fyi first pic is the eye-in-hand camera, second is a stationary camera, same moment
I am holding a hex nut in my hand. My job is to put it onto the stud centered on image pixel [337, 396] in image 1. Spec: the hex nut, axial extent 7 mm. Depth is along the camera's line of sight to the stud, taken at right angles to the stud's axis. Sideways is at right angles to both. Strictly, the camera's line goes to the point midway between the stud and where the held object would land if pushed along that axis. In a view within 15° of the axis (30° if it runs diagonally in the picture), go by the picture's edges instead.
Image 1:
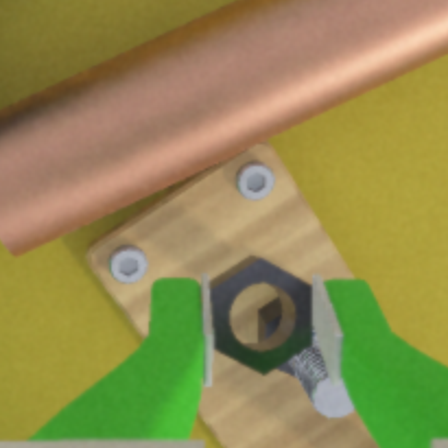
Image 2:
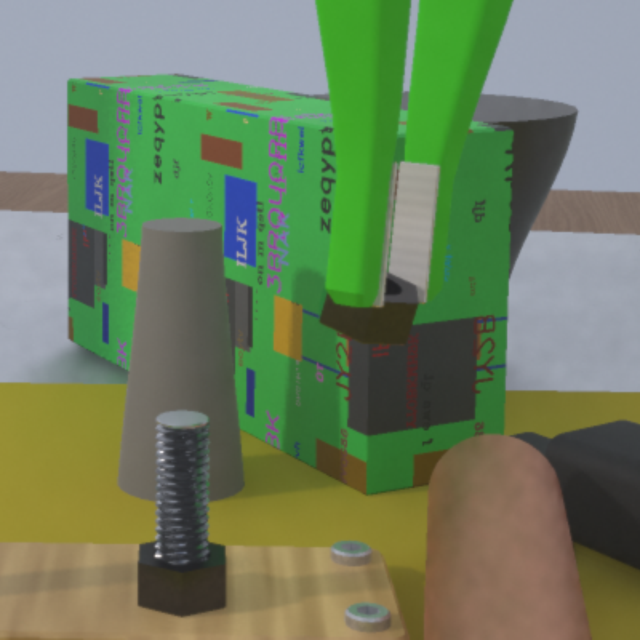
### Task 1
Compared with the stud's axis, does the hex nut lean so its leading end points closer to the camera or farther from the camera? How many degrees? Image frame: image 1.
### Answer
farther, 14°
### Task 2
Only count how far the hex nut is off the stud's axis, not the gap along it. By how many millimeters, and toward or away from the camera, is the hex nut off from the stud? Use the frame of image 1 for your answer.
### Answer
25.7 mm toward the camera.
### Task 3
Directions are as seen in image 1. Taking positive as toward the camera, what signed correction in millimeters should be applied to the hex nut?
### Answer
-25.7 mm
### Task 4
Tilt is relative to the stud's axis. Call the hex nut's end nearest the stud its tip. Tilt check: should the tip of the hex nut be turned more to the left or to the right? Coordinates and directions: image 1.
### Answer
right
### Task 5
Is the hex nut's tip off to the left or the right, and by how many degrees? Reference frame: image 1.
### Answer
The left, 9°
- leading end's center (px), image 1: (251, 311)
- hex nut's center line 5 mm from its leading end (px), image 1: (259, 315)
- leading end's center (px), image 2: (361, 325)
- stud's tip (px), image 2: (182, 417)
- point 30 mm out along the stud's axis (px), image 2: (183, 213)
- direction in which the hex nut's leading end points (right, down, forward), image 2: [-0.22, 0.93, 0.30]
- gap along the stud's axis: 13.3 mm
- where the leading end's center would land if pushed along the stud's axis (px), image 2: (359, 413)
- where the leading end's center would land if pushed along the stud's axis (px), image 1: (232, 276)
